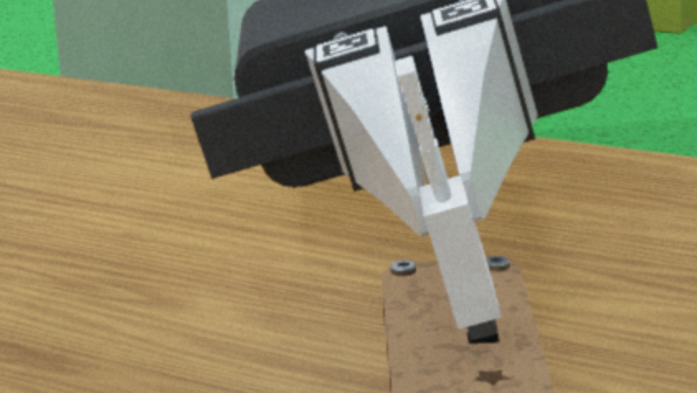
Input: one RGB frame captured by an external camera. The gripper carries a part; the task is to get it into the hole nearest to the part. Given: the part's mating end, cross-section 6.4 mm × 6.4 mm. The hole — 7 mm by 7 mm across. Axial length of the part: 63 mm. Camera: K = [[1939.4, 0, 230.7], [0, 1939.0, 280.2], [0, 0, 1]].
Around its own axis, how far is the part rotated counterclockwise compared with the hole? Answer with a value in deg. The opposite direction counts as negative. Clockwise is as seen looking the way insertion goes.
0
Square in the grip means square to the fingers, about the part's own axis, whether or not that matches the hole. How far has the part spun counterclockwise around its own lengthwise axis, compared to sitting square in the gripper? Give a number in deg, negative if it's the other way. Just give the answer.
0
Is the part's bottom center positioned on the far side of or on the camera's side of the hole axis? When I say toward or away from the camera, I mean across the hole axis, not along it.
camera's side
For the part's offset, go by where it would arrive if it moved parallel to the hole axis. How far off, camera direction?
3.3 mm too close to the camera.
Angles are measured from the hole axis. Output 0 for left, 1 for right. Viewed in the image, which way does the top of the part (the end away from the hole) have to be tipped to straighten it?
1
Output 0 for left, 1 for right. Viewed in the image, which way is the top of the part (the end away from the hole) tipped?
0
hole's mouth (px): (483, 337)
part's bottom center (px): (483, 331)
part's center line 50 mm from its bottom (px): (422, 124)
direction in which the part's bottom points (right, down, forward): [0.31, 0.89, 0.34]
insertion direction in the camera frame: [0.07, 0.93, 0.37]
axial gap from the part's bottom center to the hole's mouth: 2.9 mm
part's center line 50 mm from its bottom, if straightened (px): (479, 115)
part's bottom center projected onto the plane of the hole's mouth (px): (483, 343)
